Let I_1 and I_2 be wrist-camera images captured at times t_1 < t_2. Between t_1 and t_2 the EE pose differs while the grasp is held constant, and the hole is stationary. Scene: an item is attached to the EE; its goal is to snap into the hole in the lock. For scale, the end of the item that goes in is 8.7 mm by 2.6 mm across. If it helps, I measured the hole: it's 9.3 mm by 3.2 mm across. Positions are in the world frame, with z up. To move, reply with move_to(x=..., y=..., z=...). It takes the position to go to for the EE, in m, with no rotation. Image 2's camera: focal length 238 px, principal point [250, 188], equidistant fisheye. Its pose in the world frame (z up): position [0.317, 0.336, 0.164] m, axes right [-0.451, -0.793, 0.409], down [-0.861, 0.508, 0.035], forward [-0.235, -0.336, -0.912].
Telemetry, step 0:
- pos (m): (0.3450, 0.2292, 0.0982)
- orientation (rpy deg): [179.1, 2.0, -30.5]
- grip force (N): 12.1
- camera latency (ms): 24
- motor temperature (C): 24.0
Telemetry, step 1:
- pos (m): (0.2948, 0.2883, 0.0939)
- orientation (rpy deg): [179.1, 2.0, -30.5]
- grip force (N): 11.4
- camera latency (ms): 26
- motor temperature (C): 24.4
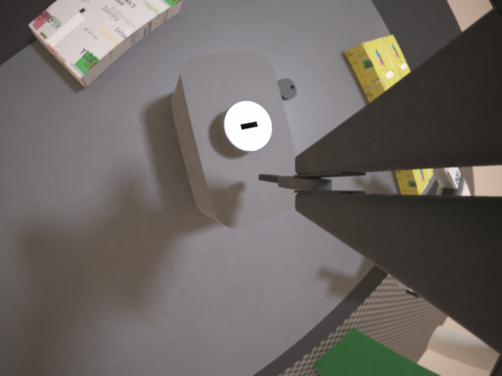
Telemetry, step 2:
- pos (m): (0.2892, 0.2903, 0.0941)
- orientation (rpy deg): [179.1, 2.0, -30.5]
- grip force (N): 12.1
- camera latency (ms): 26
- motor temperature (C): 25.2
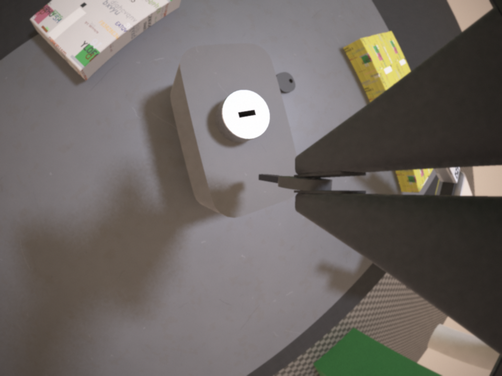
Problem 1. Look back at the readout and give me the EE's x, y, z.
(0.2892, 0.2903, 0.0941)

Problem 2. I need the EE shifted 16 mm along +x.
move_to(x=0.3052, y=0.2903, z=0.0941)

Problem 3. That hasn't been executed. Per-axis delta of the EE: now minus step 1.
(-0.0056, 0.0020, 0.0002)
